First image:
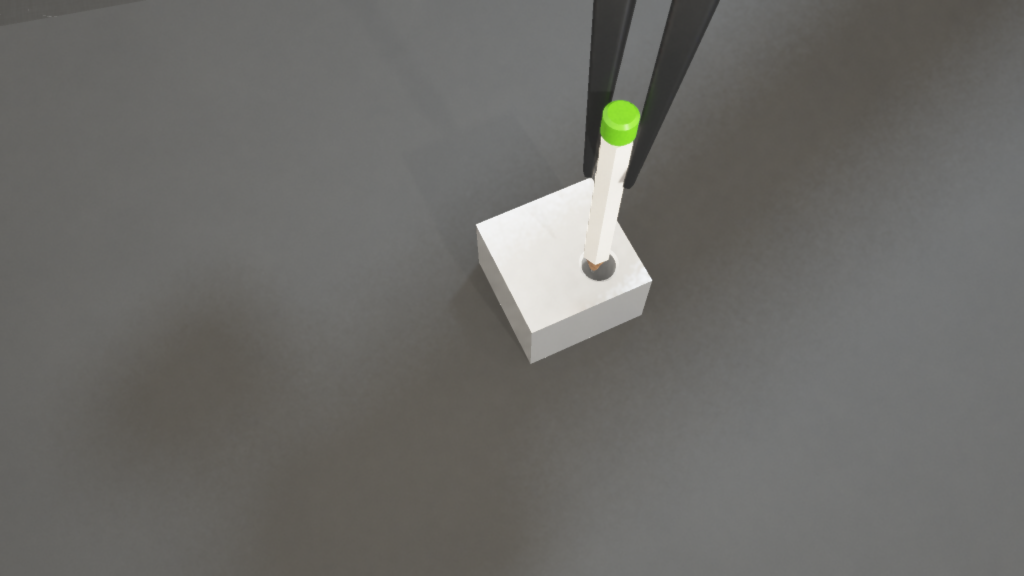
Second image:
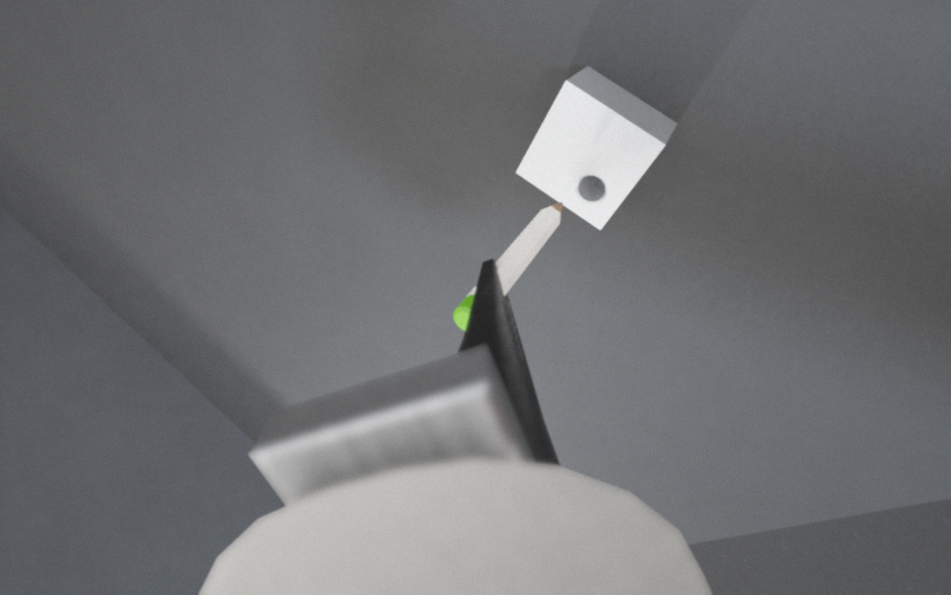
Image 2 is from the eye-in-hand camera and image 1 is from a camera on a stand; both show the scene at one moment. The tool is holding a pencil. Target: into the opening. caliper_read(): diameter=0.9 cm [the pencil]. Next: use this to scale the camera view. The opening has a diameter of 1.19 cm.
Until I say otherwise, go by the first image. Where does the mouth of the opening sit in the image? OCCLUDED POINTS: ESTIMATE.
(598, 263)
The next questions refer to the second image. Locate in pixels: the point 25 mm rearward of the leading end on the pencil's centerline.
(540, 228)
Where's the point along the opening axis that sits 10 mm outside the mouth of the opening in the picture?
(583, 198)
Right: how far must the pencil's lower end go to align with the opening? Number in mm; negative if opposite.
9
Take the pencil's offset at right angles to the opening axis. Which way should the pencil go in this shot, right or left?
It should go right.
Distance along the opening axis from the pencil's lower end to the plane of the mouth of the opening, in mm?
12 mm
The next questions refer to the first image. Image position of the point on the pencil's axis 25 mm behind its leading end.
(599, 234)
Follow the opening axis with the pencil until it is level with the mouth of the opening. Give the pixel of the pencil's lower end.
(590, 286)
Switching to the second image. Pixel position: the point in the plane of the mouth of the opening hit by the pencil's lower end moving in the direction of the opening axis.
(570, 192)
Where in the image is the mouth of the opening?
(590, 189)
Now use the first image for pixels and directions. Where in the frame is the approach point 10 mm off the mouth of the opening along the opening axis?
(601, 250)
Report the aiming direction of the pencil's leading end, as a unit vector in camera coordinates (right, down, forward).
[0.00, 0.43, 0.91]
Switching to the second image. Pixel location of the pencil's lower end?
(561, 202)
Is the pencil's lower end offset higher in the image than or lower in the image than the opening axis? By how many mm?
3 mm lower
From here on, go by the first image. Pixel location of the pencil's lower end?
(592, 271)
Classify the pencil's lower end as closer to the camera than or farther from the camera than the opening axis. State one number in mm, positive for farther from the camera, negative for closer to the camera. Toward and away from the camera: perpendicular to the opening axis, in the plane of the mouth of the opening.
-9
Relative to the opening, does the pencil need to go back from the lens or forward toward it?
Back from the lens, 9 mm.
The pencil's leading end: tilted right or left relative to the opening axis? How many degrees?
0 degrees
